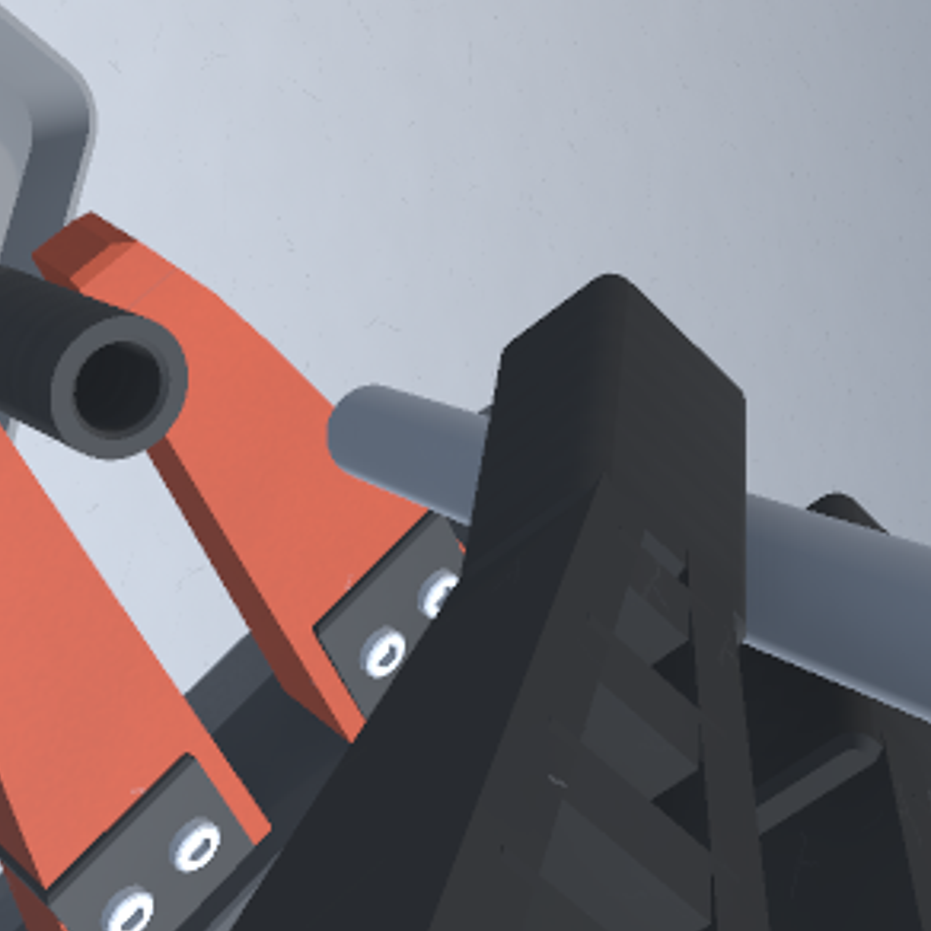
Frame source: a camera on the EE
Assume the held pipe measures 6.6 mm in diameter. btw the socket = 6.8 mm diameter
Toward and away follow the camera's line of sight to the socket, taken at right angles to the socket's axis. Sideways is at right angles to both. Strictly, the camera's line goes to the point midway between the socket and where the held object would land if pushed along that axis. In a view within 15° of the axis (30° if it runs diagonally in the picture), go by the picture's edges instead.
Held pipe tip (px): (371, 431)
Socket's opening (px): (120, 387)
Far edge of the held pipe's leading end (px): (411, 448)
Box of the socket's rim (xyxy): [76, 342, 163, 433]
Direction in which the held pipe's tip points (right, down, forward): [-0.48, 0.06, 0.87]
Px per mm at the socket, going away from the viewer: 12.2
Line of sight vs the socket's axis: 27.3 degrees
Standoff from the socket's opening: 19.7 mm
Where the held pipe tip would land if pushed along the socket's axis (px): (238, 379)
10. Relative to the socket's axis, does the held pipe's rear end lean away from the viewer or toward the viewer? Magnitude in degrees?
Toward, 13.5 degrees
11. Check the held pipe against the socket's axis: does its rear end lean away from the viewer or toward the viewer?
Toward
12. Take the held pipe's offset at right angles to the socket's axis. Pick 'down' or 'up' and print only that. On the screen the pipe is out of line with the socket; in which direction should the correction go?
down
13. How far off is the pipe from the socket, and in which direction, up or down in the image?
3.9 mm up
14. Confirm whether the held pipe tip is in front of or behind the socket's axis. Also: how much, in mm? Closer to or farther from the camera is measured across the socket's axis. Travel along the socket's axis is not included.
Behind, 8.8 mm
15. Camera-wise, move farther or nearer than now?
Nearer
